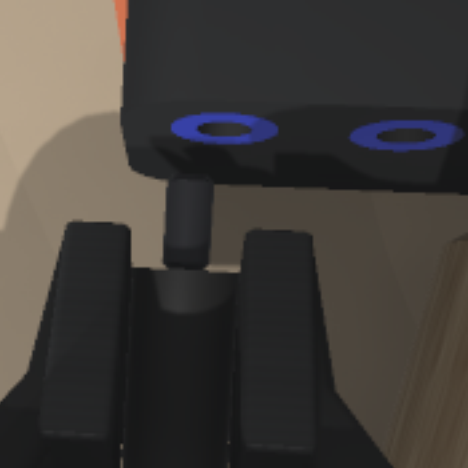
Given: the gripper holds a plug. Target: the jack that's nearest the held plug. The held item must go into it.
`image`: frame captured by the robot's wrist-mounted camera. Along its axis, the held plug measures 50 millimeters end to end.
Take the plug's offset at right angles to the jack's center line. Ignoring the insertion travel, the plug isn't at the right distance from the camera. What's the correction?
Bring it closer to the camera.

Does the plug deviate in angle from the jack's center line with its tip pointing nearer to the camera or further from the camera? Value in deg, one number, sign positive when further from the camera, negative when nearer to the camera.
-7

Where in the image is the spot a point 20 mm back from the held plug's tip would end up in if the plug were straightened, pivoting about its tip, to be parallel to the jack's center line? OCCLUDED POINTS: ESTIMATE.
[181, 348]

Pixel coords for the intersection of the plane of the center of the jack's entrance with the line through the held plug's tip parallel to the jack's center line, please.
[193, 137]

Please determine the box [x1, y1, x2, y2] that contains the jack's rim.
[196, 121, 252, 137]

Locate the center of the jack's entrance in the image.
[224, 129]

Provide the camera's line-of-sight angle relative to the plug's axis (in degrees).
83

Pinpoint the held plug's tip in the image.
[190, 175]

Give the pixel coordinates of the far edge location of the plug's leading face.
[191, 177]

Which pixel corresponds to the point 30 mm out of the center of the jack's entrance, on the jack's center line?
[209, 397]

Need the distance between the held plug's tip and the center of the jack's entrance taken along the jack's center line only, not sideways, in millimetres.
4.5
